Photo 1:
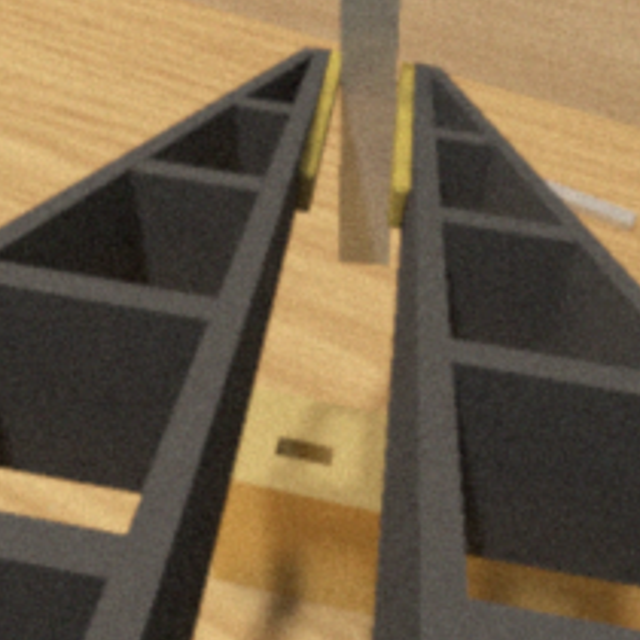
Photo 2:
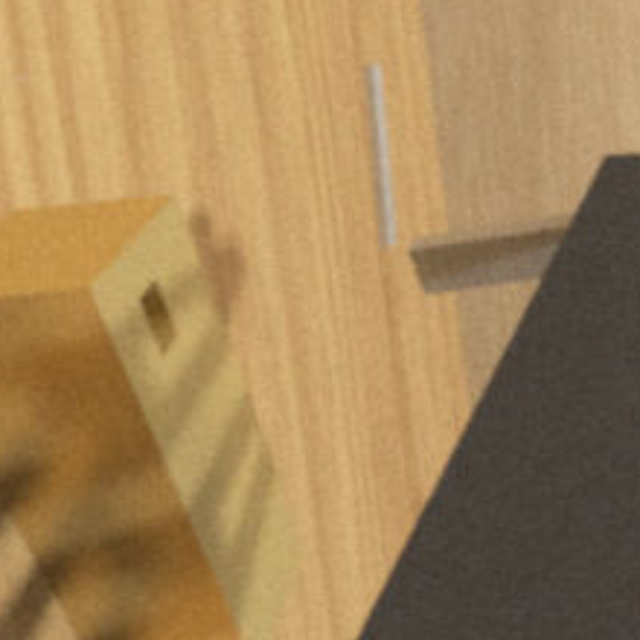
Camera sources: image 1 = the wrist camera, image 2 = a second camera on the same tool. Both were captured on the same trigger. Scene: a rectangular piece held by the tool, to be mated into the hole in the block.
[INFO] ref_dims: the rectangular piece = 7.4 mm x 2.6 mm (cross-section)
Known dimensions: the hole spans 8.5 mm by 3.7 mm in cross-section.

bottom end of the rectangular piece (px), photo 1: (364, 260)
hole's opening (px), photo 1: (304, 450)
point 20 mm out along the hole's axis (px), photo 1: (321, 342)
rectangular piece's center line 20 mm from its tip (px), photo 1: (367, 142)
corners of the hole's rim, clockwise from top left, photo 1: (279, 435), (334, 447), (331, 466), (274, 454)
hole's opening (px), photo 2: (159, 317)
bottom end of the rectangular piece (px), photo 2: (417, 266)
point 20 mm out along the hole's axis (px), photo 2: (328, 301)
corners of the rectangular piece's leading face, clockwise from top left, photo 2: (410, 242), (426, 281), (423, 290), (407, 251)
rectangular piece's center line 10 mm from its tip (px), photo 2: (490, 255)
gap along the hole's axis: 27.4 mm
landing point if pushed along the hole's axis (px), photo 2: (209, 286)
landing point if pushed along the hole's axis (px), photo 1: (340, 404)

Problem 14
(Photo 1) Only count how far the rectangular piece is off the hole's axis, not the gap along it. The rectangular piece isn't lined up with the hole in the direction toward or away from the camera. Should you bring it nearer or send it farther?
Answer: Nearer

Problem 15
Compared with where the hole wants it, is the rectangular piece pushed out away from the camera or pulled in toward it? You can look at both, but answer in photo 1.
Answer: Pushed out

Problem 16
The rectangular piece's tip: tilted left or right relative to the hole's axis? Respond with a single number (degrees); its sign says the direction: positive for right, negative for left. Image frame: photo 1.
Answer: 7

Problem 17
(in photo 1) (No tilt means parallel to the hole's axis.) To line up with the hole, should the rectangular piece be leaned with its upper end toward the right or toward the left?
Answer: Its upper end should be leaned toward the right.

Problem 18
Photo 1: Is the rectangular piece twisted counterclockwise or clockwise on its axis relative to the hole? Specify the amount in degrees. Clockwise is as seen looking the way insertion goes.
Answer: 2° counterclockwise

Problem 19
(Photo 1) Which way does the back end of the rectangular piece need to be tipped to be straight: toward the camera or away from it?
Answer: The back end needs to be tipped away from the camera.

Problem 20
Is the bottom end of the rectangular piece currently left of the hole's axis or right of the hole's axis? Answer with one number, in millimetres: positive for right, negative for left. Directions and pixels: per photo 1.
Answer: 4.2

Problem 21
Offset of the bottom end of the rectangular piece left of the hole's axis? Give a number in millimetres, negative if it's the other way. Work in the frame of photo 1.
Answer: -4.2

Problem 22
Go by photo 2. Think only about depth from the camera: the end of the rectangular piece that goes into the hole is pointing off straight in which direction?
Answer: Away from the camera

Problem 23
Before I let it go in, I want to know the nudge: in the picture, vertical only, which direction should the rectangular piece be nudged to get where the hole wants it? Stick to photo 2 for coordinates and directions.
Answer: Down

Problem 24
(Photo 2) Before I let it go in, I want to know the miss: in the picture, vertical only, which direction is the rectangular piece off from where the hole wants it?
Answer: Up
